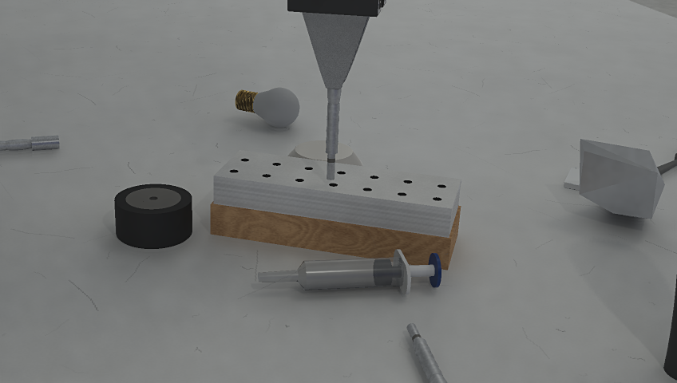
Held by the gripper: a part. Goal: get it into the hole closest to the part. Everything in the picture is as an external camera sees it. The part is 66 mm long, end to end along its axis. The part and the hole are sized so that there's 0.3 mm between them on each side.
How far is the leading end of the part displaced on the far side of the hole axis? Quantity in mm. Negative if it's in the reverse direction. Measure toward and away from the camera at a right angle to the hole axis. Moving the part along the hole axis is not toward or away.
0
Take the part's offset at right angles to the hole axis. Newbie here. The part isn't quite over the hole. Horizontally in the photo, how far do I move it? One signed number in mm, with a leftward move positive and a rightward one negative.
-1 mm
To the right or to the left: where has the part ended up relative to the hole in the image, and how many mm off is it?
To the left, 1 mm
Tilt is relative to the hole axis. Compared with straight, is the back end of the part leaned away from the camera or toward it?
Away from the camera
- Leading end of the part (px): (330,178)
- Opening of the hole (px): (333,184)
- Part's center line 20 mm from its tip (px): (332,137)
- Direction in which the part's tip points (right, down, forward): [-0.04, 0.94, 0.33]
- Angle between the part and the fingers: 0°
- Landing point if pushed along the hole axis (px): (330,184)
